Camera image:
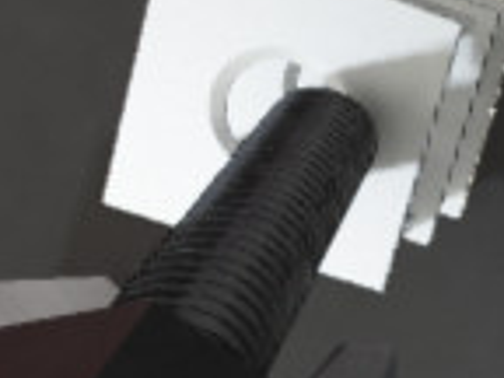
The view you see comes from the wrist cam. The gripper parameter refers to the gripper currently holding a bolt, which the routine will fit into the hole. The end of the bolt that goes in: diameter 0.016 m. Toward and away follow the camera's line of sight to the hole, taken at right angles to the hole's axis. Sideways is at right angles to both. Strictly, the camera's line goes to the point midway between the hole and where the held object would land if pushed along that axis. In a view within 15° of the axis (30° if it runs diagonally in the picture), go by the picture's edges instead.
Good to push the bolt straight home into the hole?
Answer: Not yet. Tilt the bolt's rear end 13° toward the top of the picture, pivoting on its tip. Shift the bolt 4.6 mm toward the top of the picture and 5.3 mm to the far side. Then slide it straight in.
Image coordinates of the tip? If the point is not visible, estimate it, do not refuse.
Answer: (323, 135)
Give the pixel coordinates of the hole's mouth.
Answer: (281, 116)
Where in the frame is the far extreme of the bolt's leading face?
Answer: (278, 153)
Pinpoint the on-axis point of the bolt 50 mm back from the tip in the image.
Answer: (216, 300)
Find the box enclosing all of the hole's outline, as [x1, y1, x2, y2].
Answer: [222, 60, 339, 171]
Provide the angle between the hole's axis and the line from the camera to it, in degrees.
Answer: 22°
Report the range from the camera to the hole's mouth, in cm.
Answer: 18.1 cm
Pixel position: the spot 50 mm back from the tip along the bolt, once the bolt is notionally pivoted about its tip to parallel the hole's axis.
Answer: (155, 210)
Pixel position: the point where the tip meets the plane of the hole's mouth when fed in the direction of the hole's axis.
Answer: (329, 132)
